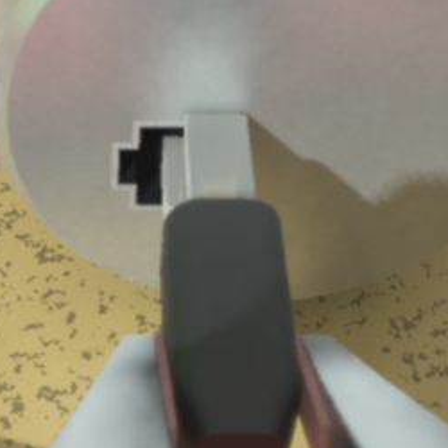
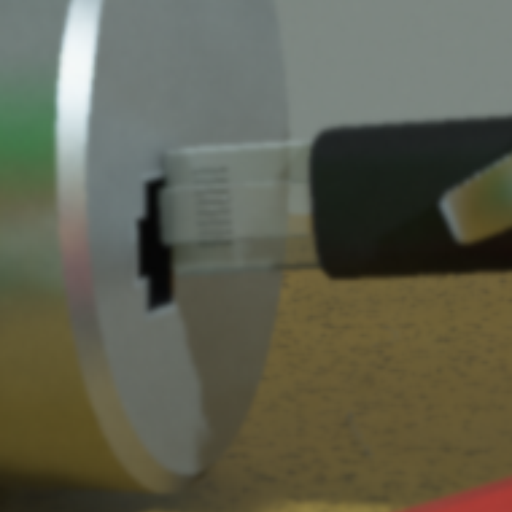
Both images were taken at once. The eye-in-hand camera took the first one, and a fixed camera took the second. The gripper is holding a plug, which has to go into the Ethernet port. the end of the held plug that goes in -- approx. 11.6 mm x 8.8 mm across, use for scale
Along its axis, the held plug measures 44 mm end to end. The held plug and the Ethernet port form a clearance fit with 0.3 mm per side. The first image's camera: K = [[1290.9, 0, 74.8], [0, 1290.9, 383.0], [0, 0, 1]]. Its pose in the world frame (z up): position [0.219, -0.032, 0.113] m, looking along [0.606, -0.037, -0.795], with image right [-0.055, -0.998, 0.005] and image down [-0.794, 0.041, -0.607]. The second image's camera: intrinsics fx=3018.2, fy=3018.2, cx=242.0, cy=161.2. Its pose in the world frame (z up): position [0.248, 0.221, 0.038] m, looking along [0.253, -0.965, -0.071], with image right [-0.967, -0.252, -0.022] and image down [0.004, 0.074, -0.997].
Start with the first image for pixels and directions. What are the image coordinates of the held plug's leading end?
[211, 154]
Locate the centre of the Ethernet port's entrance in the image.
[168, 167]
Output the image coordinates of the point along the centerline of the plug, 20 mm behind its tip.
[221, 278]
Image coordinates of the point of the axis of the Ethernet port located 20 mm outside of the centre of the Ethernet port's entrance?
[175, 298]
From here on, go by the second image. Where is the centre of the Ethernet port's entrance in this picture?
[158, 243]
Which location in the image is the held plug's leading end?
[179, 211]
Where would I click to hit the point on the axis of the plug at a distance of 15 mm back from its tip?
[329, 203]
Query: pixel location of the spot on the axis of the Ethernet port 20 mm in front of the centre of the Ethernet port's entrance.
[363, 245]
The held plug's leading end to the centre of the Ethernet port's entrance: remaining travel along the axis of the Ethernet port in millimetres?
0.5 mm
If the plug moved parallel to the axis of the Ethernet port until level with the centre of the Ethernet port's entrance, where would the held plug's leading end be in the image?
[174, 211]
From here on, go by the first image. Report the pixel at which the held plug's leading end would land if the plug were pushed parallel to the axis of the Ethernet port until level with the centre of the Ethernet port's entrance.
[211, 151]
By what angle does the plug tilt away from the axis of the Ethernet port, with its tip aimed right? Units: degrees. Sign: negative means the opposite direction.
0
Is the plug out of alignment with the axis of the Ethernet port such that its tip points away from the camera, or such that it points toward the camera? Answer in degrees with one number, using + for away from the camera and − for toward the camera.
3
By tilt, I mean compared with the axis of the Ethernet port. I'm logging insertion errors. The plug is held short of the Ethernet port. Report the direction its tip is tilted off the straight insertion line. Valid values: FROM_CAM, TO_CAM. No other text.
FROM_CAM
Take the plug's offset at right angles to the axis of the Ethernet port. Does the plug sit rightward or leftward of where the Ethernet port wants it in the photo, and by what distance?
Rightward, 5.0 mm
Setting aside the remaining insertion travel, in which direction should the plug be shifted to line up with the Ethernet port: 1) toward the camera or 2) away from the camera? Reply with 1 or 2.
2
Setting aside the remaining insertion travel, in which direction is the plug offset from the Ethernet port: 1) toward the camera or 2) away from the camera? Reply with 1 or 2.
1
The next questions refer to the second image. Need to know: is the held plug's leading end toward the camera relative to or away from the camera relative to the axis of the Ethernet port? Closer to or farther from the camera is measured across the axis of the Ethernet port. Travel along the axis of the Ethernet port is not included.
away
